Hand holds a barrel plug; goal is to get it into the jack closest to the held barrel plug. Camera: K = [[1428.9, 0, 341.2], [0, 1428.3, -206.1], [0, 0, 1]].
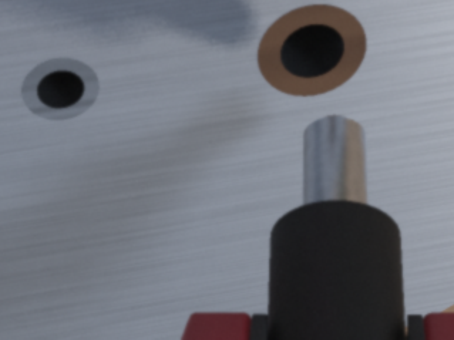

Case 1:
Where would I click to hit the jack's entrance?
(312, 50)
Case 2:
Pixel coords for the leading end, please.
(334, 128)
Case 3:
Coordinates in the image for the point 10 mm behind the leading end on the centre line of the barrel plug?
(335, 227)
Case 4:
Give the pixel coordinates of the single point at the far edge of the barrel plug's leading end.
(339, 141)
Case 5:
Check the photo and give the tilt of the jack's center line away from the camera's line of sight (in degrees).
38
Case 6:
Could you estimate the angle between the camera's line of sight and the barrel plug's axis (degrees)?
53
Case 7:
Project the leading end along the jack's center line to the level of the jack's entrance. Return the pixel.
(316, 72)
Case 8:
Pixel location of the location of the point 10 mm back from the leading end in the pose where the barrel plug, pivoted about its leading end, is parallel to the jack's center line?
(360, 206)
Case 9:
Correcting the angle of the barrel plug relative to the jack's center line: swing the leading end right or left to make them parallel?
Left
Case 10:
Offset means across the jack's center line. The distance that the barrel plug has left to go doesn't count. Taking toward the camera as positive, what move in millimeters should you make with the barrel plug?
2.5 mm
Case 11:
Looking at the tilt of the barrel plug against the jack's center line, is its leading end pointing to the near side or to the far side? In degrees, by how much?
10° to the near side
